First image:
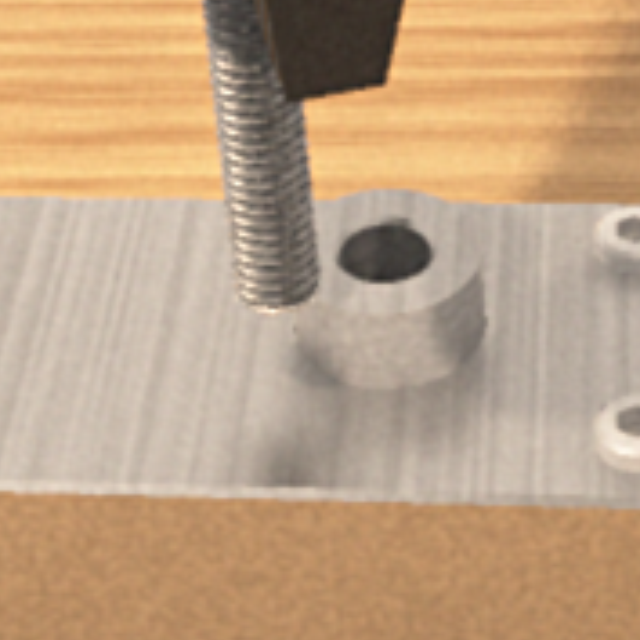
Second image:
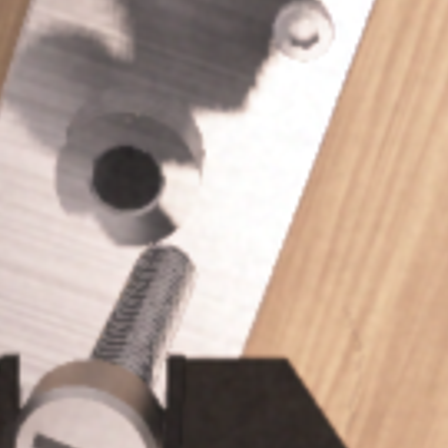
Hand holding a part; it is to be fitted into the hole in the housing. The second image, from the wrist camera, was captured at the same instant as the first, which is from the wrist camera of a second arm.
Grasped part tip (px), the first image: (278, 291)
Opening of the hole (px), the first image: (384, 249)
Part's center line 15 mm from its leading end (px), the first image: (257, 93)
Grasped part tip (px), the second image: (166, 271)
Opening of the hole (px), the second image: (126, 180)
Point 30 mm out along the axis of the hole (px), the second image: (77, 356)
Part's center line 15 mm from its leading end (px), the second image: (127, 357)
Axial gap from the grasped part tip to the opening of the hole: 1.4 mm
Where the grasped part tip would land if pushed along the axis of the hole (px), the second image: (167, 264)
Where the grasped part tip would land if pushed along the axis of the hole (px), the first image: (280, 306)

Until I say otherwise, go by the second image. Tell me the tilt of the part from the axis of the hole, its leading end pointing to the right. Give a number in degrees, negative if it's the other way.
7

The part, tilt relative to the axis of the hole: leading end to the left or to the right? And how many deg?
7 degrees right

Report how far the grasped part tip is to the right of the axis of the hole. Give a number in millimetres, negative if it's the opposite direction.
5.5

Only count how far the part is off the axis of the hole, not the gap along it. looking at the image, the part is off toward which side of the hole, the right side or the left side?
the right side

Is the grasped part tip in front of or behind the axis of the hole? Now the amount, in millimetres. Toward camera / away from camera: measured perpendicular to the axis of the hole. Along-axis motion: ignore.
7.2 mm behind

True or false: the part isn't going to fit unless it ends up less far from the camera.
True

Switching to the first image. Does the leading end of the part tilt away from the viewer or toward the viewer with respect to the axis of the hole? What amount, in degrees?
7 degrees toward

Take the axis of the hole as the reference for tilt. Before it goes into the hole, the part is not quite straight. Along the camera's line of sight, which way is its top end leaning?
Away from the camera

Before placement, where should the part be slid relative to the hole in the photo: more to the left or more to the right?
It should be slid more to the right.

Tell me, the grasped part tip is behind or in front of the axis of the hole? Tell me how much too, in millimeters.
5.1 mm in front
